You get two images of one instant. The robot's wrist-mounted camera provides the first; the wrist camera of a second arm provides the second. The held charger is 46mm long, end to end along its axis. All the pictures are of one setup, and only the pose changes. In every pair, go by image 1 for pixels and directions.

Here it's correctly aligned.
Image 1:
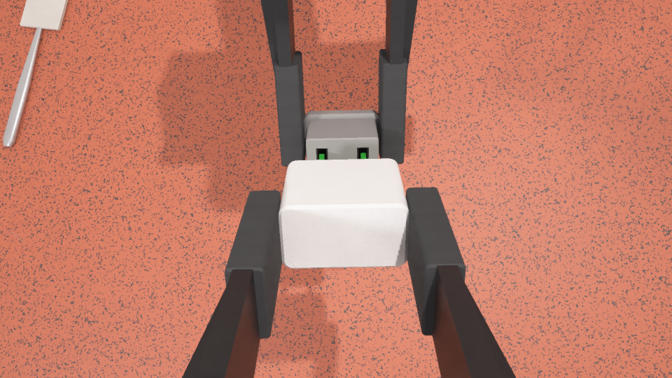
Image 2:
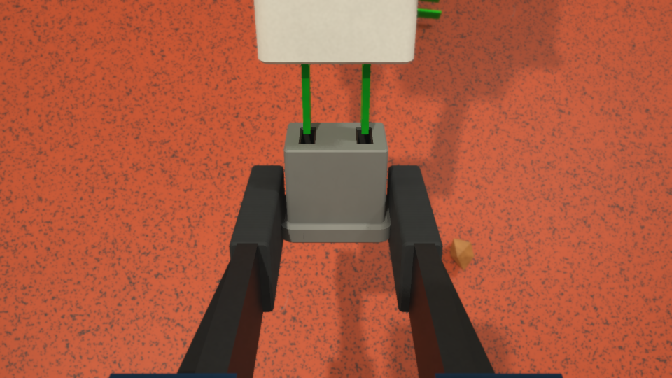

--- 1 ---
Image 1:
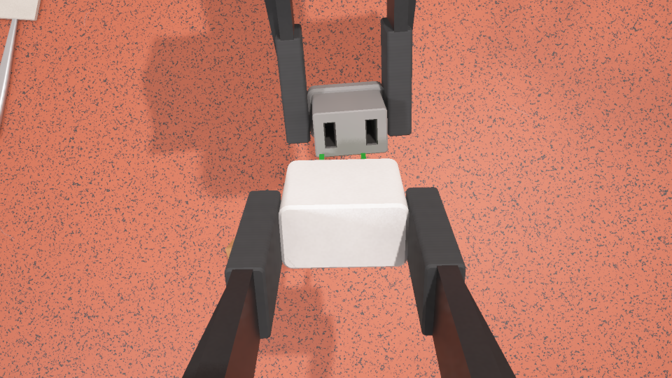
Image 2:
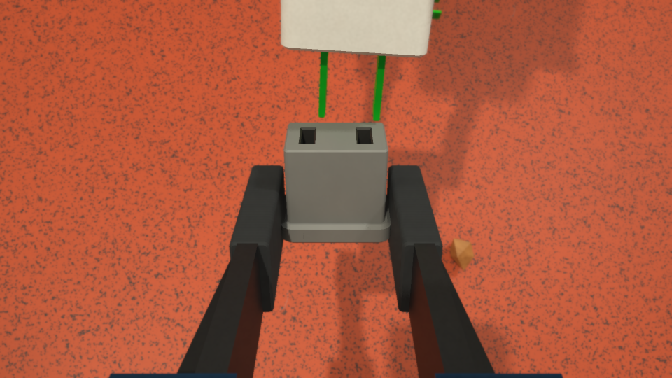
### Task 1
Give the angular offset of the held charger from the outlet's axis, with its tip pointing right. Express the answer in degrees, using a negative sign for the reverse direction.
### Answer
3
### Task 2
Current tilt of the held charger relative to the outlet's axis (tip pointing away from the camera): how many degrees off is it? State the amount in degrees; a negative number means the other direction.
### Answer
2
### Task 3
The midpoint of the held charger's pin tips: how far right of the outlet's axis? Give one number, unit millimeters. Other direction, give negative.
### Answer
-3.9
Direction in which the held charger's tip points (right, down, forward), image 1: [0.00, -0.44, 0.90]

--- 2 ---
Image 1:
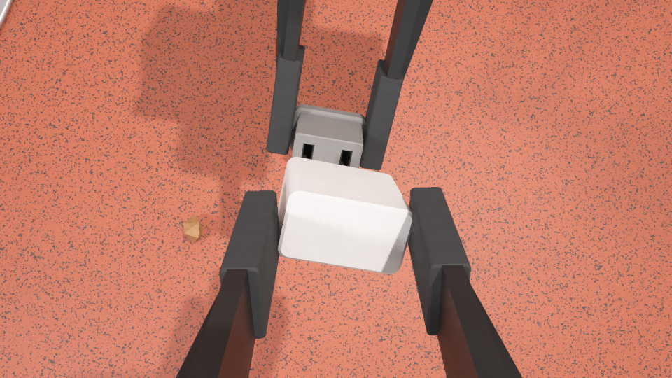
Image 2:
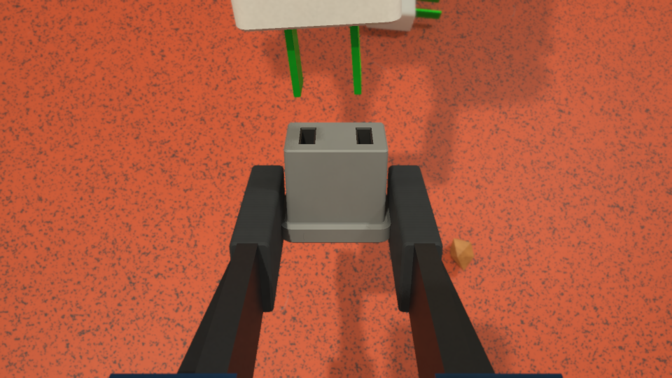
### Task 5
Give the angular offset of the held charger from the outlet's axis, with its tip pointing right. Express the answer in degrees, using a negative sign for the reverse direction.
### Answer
-6
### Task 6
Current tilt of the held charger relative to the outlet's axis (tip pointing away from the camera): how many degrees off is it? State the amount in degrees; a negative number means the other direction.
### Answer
9
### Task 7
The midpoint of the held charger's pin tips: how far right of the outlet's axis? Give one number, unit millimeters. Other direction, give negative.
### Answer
1.7
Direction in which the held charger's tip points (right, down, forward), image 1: [-0.09, -0.35, 0.93]

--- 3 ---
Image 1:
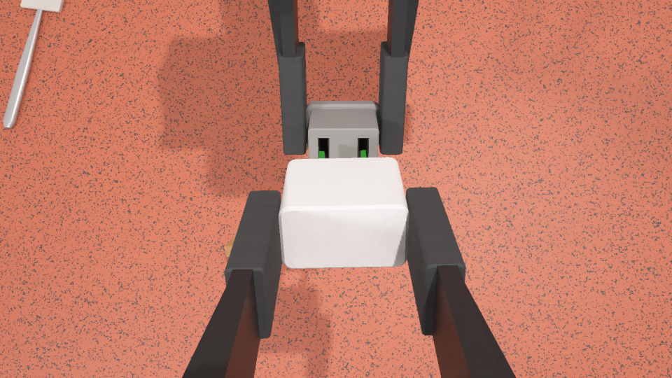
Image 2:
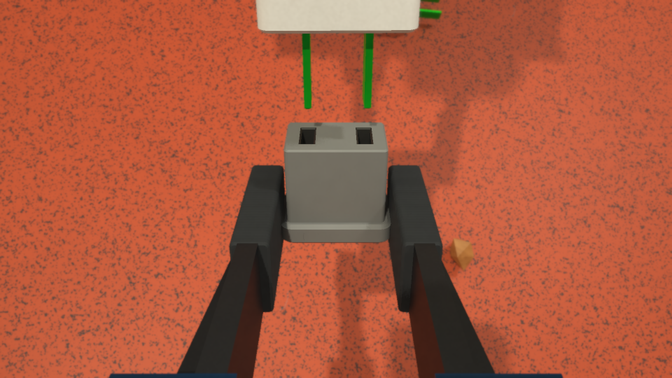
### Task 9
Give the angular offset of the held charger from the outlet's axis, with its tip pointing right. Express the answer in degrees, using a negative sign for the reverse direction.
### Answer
0
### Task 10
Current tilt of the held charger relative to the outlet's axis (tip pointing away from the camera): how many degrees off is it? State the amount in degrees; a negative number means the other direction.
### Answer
0
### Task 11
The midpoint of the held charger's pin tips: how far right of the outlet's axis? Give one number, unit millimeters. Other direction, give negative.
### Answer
-0.3
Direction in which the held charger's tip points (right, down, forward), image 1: [0.00, -0.46, 0.89]

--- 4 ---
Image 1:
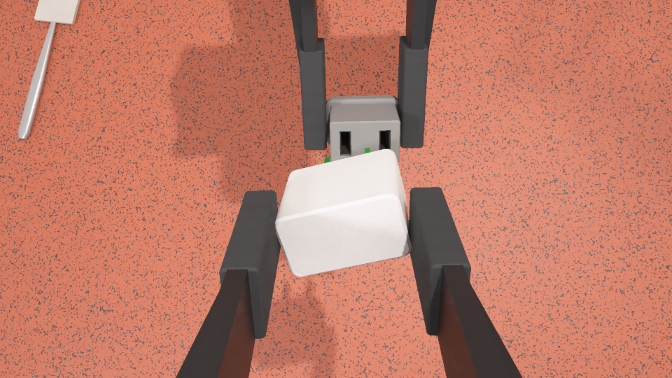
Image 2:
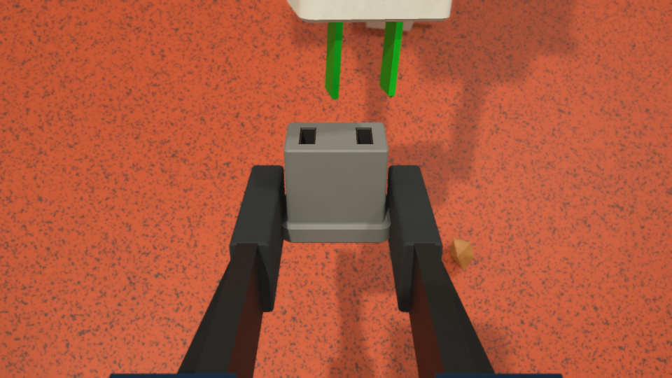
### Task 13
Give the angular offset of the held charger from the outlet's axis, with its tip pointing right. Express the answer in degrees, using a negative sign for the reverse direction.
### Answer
3
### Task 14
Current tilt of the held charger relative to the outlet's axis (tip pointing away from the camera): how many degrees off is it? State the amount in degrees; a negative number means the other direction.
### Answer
0
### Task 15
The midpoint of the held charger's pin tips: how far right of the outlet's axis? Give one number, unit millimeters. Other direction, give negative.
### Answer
-5.3
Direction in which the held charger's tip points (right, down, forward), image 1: [0.06, -0.45, 0.89]

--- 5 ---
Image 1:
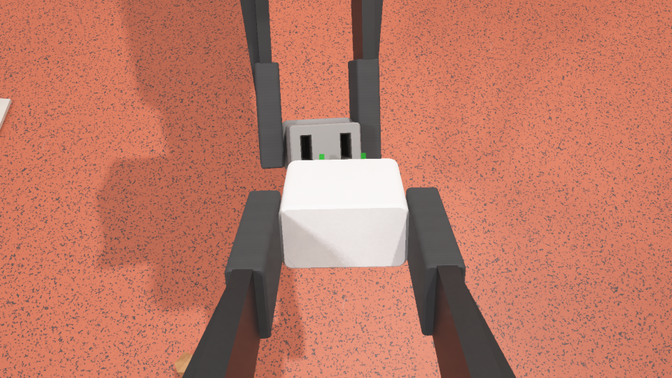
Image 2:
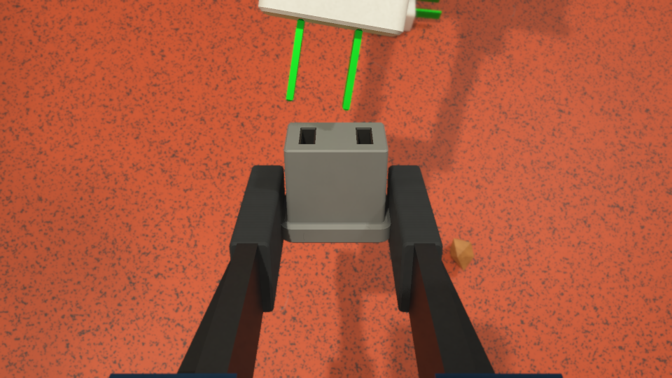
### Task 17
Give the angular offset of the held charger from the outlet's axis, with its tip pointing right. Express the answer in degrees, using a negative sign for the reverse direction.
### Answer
9
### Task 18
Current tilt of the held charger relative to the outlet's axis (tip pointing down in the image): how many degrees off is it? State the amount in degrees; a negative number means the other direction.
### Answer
-18
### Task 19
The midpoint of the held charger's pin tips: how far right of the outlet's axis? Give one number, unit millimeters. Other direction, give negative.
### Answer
4.4
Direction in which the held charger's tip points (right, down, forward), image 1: [0.00, -0.44, 0.90]
